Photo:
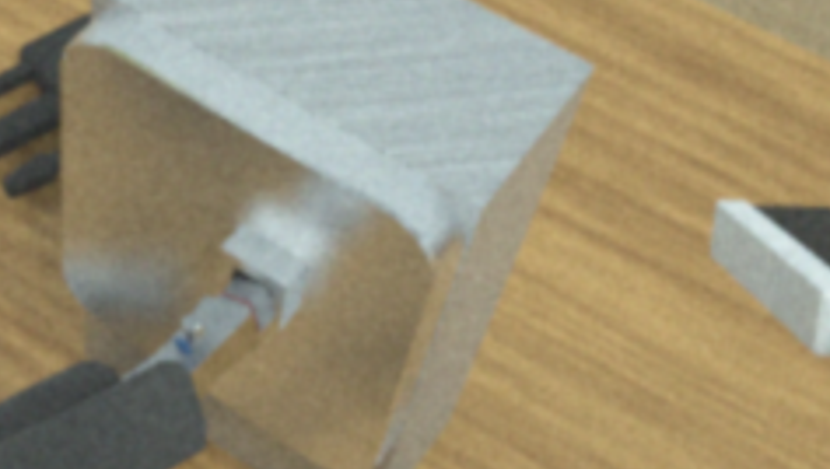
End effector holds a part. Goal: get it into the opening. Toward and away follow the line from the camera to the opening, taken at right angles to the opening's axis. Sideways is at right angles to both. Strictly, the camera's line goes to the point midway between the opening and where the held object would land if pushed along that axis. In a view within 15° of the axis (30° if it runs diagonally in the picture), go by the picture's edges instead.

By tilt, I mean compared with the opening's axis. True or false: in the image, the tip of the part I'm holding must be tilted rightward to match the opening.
False
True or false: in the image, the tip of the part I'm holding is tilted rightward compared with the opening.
True
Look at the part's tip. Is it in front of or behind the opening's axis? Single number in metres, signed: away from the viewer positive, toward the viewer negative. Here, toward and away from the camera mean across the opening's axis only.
-0.0009
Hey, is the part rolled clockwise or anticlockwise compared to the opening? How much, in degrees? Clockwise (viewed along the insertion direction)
Unclear from this view: somewhere between 3° anticlockwise and 42° anticlockwise. A closer look or another angle would help.
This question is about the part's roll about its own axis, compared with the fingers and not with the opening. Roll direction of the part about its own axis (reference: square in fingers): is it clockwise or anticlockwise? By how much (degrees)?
Hard to tell from this view: probably between 31° clockwise and 8° anticlockwise. A closer look or another angle would help.
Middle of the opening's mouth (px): [250, 290]
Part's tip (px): [256, 296]
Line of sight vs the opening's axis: 59°
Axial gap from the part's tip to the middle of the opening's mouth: 0.0006 m
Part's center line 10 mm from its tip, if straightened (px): [214, 345]
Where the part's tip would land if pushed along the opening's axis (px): [259, 293]
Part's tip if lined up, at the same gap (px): [247, 293]
